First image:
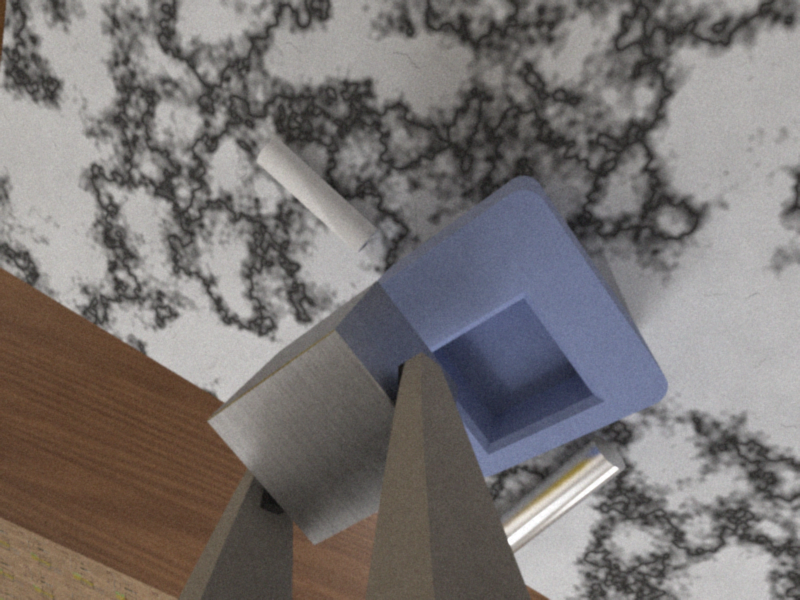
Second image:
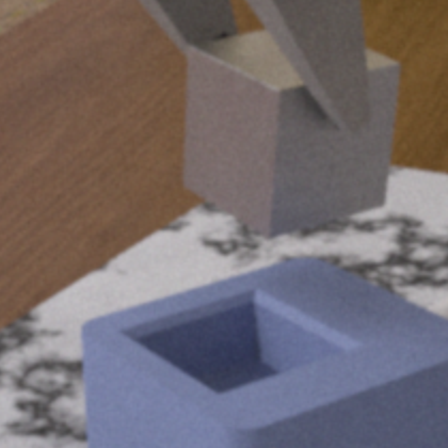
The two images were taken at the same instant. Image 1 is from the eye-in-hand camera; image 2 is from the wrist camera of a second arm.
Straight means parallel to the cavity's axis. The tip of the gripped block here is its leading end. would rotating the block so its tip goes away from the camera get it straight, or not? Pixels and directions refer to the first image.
no

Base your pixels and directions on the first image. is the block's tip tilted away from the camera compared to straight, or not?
yes

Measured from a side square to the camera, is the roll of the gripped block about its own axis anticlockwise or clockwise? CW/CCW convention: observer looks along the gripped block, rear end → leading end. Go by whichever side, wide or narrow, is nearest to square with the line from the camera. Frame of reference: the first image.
clockwise

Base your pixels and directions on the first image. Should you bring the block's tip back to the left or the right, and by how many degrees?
The right, 3°

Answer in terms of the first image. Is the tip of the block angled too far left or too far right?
Too far left

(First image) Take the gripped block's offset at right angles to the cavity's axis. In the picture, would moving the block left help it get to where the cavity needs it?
No

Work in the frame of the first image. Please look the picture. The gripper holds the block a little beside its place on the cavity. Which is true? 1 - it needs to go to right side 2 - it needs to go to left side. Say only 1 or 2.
1
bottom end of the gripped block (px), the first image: (366, 368)
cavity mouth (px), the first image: (505, 378)
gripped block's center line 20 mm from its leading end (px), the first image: (345, 406)
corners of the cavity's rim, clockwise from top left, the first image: (422, 360), (523, 300), (594, 398), (489, 447)
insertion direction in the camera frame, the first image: [0.24, -0.33, 0.91]
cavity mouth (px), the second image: (238, 337)
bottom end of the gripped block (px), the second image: (282, 196)
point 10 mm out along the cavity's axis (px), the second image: (238, 296)
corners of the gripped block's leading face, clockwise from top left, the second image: (183, 186), (294, 157), (385, 206), (269, 240)
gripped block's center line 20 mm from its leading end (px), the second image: (288, 117)
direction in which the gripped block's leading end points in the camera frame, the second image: [-0.01, 0.87, 0.50]
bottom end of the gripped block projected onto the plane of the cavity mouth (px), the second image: (282, 275)
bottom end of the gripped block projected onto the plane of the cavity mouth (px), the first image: (387, 336)

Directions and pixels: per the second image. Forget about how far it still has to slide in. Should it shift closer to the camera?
Yes
